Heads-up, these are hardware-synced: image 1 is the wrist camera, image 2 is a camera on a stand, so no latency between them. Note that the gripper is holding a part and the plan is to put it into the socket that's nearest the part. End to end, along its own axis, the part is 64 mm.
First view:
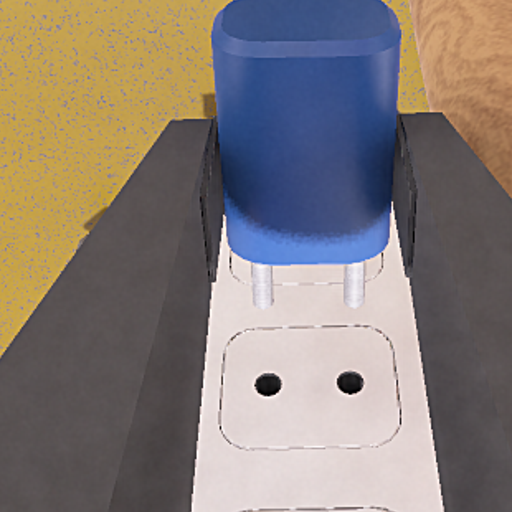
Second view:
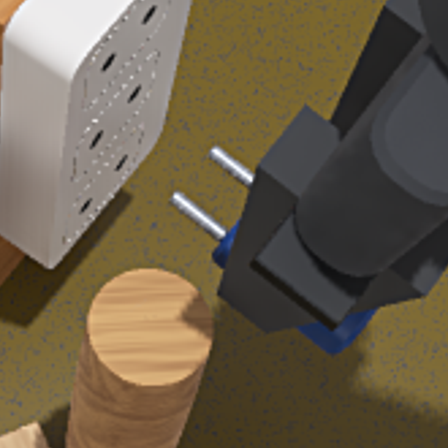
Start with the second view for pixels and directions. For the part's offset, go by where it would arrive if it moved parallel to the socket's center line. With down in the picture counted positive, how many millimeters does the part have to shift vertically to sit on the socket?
-1 mm

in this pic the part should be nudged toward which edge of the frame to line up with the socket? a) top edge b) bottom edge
a

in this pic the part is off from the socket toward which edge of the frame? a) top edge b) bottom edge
b

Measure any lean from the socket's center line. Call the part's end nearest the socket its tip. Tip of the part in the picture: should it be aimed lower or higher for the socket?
lower

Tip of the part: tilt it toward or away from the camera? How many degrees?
Away, 7.4°

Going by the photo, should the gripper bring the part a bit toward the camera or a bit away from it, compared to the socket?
A bit toward the camera, 1 mm.
